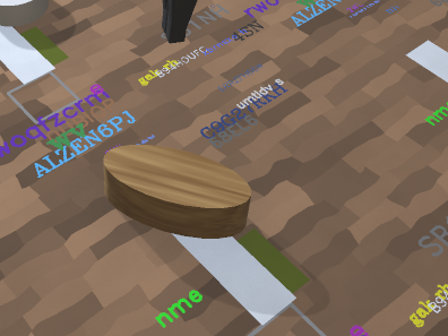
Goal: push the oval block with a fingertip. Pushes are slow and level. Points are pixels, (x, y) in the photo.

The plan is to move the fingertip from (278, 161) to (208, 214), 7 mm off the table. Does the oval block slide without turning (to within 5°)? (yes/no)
no
